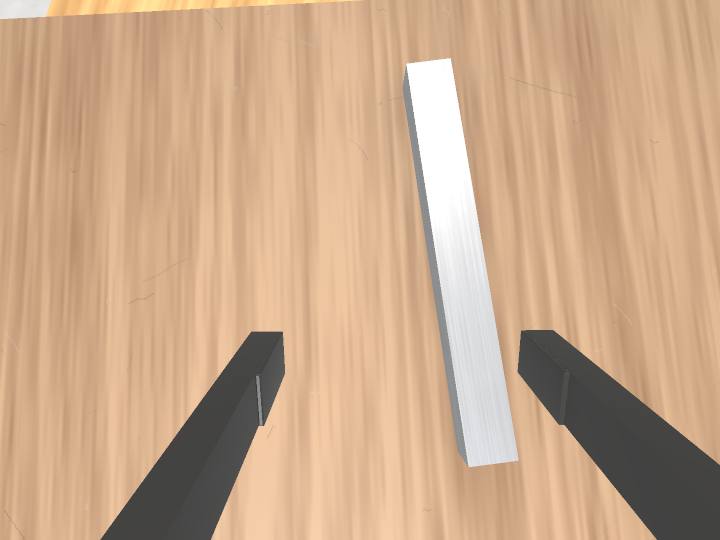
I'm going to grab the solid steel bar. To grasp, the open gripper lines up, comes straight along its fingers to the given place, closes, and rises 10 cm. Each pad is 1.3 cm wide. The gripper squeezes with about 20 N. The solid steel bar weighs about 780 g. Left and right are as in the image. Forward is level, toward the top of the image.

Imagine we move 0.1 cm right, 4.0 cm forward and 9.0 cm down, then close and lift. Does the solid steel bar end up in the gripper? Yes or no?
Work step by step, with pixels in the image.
Open fingertips: (322, 258) and (450, 257)
Their height above the table: 1.2 cm
Way in: a finger hits the solid steel bar at (473, 274).
Answer: No
